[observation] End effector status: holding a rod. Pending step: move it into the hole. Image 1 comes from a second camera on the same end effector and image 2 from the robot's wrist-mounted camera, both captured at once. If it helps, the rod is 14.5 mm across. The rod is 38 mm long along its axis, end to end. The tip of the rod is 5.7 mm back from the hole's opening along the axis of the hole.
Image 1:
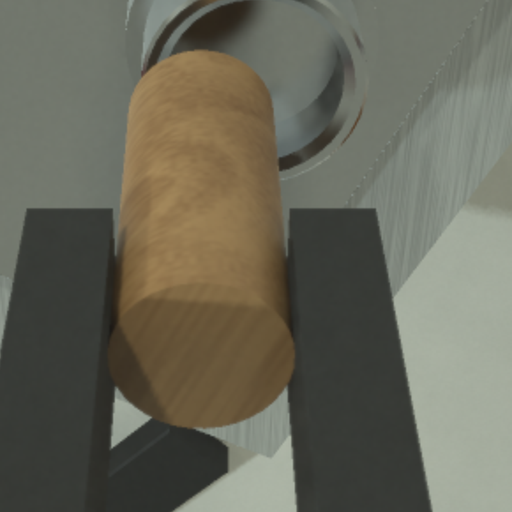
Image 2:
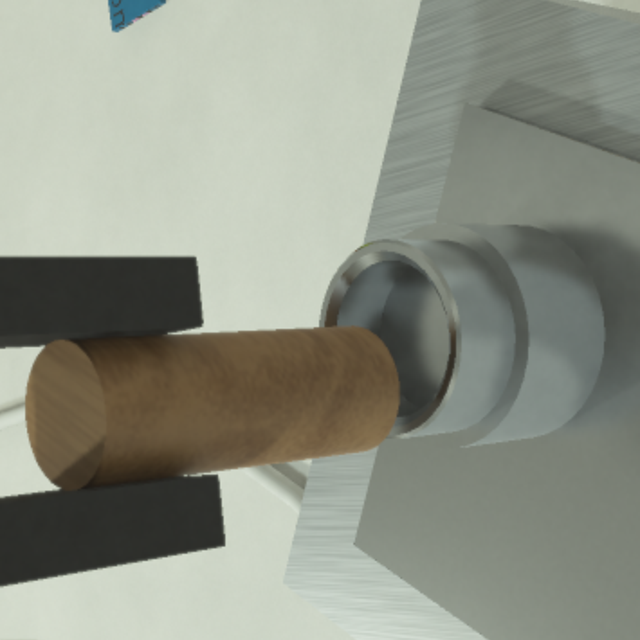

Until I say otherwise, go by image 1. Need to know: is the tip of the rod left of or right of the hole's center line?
Left

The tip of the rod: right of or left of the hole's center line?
Left
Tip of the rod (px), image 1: (201, 117)
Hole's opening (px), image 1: (254, 88)
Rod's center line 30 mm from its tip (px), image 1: (201, 295)
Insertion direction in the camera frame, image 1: [0.00, -0.62, 0.79]
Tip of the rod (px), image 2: (354, 389)
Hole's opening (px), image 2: (383, 339)
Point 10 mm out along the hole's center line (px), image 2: (320, 343)
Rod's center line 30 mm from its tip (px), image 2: (135, 408)
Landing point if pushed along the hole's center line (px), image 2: (389, 385)
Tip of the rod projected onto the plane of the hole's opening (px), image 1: (201, 89)
